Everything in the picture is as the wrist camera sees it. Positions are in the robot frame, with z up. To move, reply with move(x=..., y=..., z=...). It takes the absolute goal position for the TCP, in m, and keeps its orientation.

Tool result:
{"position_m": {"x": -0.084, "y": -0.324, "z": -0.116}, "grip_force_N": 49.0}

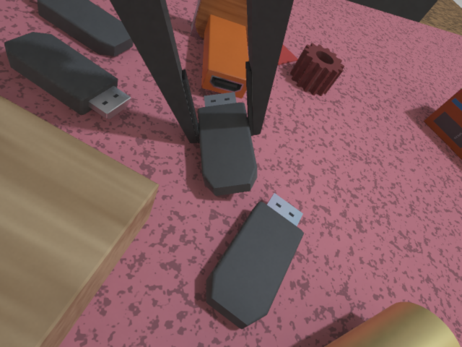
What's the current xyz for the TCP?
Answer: {"x": -0.084, "y": -0.324, "z": -0.116}
